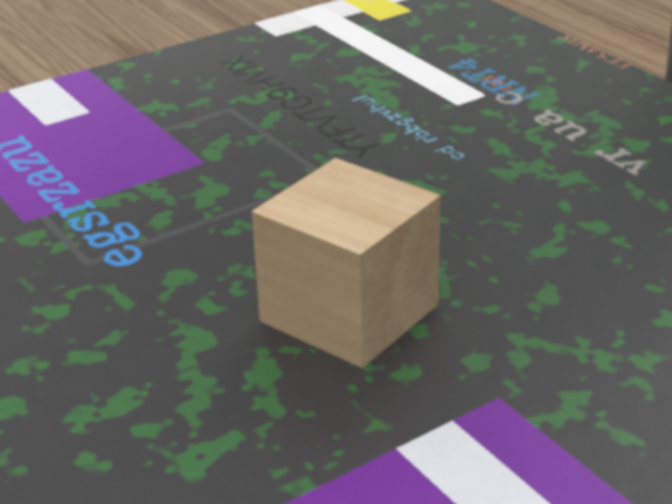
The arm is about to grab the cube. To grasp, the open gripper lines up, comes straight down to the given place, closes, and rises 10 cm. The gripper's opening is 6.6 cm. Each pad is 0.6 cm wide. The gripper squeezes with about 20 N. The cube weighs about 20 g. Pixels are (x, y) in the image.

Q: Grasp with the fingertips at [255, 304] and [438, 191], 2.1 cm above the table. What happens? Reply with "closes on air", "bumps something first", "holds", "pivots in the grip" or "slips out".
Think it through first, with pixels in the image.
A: Way in: clear.
The fingers overlap it by 1.1 cm from their tips.
Width at the pads: 3.2 cm
Once gripped, the pads press on it about 5° from head-on.
Weight: about 20 g
Center of mass: [348, 259], 0.2 cm horizontally from the middle of where it's gripped
The pads can hold that.
Answer: holds
